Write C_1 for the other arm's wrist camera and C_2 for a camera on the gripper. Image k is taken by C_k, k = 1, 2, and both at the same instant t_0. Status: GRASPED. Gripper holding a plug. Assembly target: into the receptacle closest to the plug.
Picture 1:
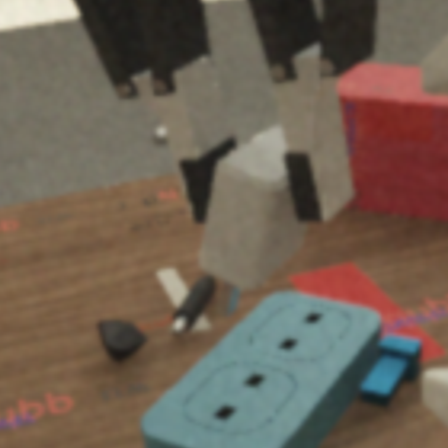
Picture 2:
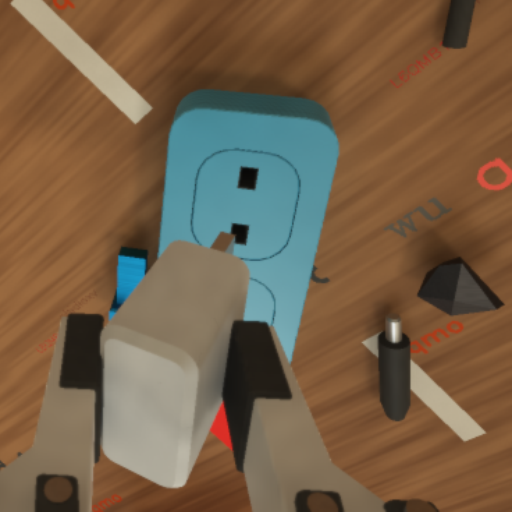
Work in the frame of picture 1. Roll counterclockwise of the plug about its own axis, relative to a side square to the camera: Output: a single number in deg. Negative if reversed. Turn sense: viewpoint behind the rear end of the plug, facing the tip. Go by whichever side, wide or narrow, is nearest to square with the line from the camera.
-22
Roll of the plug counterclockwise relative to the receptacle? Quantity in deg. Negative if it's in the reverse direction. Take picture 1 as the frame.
+1
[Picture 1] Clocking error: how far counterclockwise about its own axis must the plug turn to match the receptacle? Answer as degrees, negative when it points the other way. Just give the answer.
-1
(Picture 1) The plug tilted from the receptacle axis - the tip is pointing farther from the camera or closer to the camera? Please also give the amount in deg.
farther, 8 degrees
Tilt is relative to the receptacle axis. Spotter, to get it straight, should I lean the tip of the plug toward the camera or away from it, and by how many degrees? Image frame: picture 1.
Toward the camera, 8°
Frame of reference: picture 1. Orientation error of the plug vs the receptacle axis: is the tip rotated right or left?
left
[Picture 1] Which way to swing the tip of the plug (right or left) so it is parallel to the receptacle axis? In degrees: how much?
right, 14 degrees
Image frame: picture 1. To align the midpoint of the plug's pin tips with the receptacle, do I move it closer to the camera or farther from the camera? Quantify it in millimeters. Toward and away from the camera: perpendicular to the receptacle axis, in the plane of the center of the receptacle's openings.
farther, 4.0 mm
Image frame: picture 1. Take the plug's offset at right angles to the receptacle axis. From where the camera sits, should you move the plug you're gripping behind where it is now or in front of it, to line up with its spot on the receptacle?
Behind
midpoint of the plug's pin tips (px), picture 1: x=242, y=296
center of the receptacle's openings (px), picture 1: x=240, y=396
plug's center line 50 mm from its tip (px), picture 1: x=271, y=168
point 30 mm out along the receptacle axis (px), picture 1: x=233, y=326
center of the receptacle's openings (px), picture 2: x=243, y=206
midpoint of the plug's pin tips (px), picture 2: x=223, y=274
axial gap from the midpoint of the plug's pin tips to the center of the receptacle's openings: 43.8 mm
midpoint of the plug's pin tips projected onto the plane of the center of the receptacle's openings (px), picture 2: x=227, y=201
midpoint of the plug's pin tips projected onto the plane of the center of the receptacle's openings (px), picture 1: x=251, y=401
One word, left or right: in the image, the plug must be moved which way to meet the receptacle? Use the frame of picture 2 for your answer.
right
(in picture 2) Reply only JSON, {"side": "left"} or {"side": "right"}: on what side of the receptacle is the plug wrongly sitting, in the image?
{"side": "left"}
